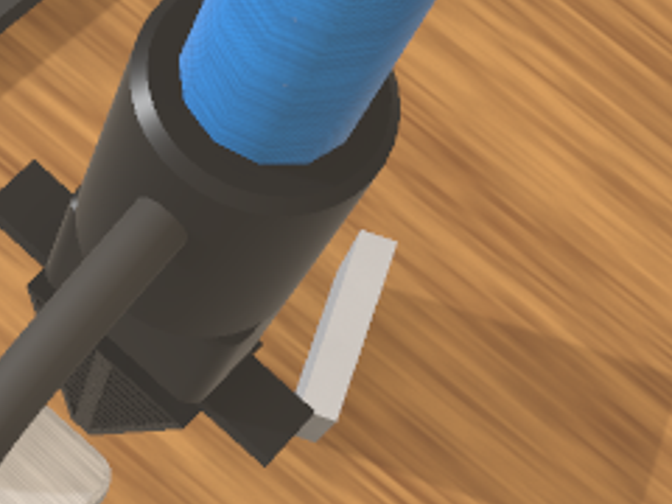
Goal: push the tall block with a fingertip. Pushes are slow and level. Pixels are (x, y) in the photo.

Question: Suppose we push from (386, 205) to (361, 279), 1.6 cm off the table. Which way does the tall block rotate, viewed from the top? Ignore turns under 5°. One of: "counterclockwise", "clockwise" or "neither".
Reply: neither
